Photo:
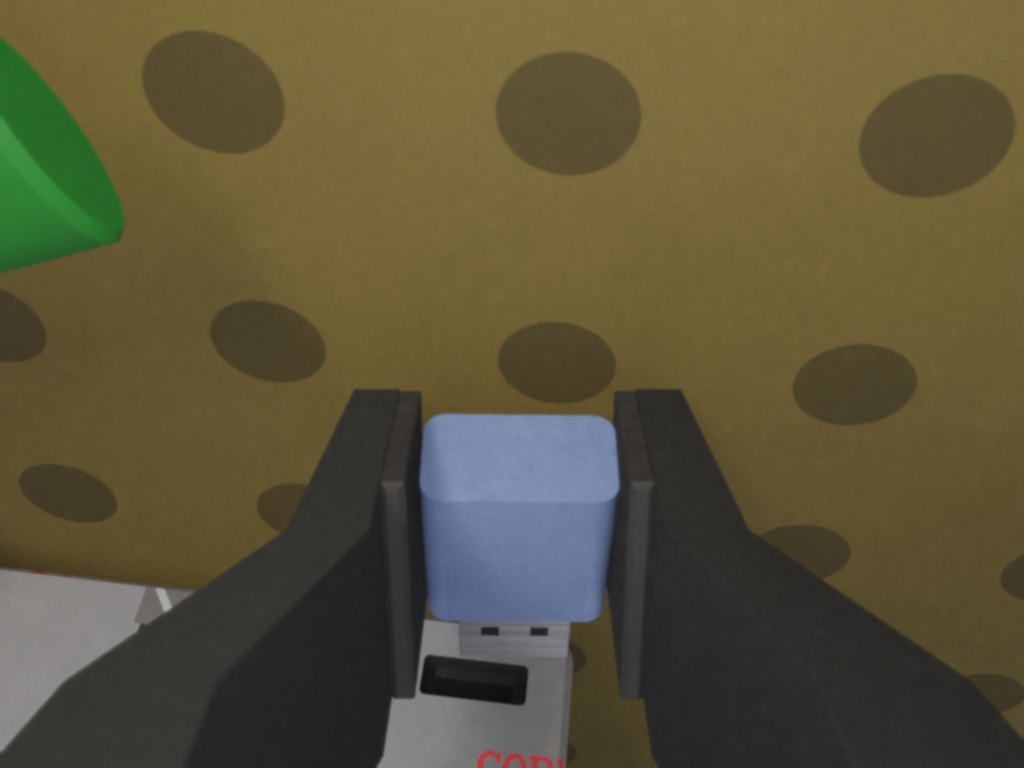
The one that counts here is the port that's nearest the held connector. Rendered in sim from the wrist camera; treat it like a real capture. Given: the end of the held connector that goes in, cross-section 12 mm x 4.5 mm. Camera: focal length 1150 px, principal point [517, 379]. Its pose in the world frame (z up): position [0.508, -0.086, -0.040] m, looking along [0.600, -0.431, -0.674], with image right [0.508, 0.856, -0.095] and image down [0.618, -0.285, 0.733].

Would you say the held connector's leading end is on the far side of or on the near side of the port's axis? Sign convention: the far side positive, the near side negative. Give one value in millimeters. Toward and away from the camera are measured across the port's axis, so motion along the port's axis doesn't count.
-0.4
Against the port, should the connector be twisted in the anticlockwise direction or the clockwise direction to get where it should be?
clockwise
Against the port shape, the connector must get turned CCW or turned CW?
CW
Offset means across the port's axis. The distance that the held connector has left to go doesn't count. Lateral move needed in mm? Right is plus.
-4.1 mm
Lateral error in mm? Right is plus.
4.1 mm
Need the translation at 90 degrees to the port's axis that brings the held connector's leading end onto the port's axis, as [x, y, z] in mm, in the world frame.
[-2.3, -3.4, -0.3]
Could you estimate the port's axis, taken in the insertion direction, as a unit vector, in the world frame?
[0.82, -0.57, 0.00]
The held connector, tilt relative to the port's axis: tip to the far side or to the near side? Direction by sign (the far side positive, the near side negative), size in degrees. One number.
-0.3
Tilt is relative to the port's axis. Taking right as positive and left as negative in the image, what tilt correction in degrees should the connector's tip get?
-2.7°
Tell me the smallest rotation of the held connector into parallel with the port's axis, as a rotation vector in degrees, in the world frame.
[0, 0, -3]
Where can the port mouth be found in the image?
[474, 679]
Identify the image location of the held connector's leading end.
[513, 639]
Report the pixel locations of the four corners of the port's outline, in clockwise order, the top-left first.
[424, 653], [529, 666], [525, 706], [418, 693]
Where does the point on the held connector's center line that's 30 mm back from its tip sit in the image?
[518, 475]
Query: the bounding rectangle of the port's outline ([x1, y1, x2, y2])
[418, 653, 529, 706]
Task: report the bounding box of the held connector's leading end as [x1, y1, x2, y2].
[459, 621, 567, 658]
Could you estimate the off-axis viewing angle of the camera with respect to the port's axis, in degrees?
27.6 deg
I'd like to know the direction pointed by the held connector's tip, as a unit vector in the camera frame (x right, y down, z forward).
[-0.02, 0.68, 0.73]
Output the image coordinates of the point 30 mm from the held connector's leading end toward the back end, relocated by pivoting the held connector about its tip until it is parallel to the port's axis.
[533, 478]
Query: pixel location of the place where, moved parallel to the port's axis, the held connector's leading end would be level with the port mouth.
[508, 686]
